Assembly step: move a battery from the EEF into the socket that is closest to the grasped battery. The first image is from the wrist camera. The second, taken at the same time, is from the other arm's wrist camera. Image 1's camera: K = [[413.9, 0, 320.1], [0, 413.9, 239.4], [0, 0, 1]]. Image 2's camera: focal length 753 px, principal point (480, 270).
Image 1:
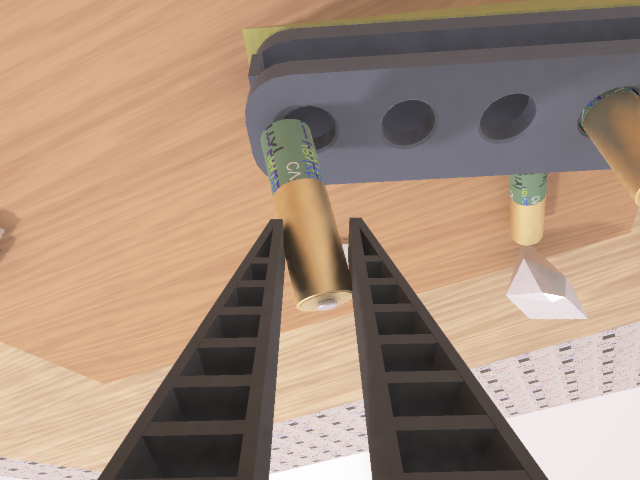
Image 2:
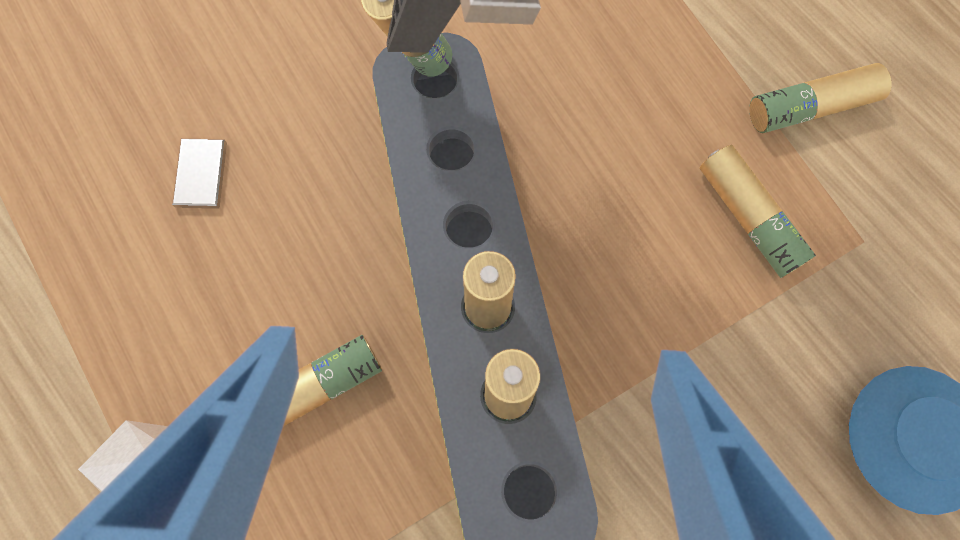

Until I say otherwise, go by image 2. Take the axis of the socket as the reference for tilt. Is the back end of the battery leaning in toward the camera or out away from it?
toward
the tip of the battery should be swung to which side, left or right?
left
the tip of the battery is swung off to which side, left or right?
right
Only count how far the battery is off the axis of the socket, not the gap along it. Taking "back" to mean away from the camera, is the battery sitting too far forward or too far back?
too far back
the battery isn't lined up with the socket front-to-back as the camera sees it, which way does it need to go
forward, toward the camera
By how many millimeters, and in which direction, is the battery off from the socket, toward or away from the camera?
6.9 mm away from the camera
